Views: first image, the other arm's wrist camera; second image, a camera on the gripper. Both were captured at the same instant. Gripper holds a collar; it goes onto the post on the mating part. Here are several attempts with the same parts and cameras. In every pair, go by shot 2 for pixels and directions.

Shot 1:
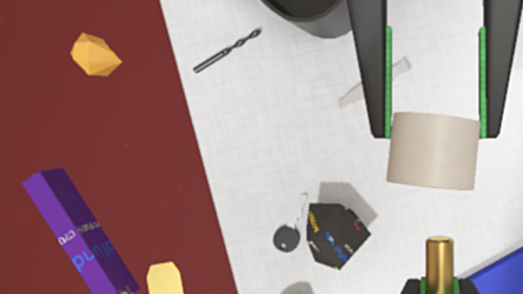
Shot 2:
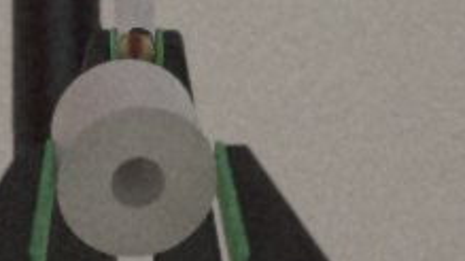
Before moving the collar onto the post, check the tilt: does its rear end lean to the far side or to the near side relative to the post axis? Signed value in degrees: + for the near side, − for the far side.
3
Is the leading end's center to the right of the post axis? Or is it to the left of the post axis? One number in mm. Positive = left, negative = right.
2.4
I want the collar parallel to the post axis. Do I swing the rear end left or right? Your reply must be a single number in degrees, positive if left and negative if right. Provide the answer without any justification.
6
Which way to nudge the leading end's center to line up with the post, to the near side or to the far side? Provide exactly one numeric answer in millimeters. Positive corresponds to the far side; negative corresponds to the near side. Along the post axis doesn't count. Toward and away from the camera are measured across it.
2.5
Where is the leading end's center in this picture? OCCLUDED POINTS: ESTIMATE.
(124, 127)
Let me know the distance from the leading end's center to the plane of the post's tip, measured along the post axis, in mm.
13.3

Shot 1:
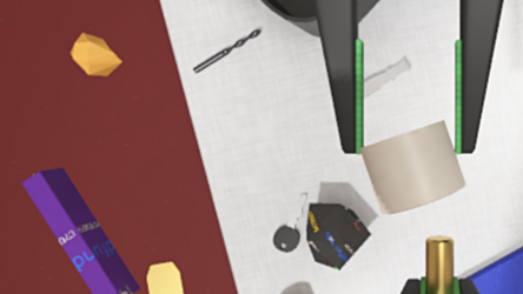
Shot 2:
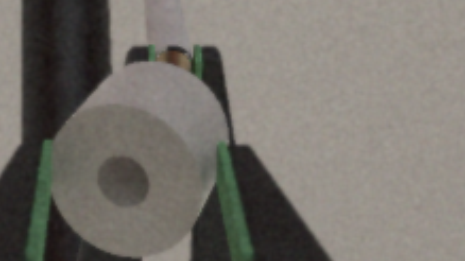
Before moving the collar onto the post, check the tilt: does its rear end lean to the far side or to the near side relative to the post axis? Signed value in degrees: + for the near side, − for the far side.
3
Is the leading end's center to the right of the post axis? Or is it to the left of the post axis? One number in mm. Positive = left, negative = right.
3.8
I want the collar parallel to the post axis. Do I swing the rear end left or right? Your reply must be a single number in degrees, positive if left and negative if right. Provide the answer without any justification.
-19
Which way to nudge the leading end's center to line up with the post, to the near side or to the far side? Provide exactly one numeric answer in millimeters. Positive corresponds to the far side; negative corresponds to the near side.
2.4
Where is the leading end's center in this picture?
(158, 129)
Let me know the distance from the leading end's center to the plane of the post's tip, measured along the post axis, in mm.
9.8

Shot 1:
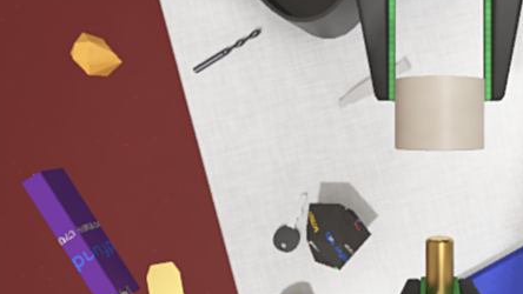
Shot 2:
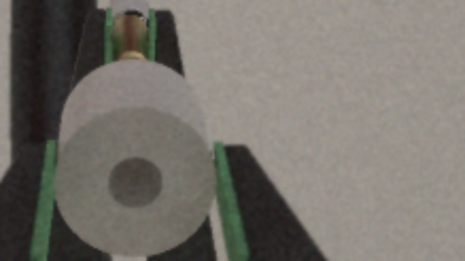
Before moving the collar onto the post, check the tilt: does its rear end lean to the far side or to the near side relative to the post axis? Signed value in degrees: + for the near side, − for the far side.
0
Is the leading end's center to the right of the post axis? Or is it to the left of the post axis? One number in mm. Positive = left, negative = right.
0.0
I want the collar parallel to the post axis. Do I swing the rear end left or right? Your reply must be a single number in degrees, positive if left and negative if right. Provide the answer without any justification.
0
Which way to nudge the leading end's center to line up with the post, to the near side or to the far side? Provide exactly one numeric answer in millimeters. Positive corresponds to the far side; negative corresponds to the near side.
0.0
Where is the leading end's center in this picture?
(133, 127)
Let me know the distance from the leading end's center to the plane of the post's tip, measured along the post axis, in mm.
23.2
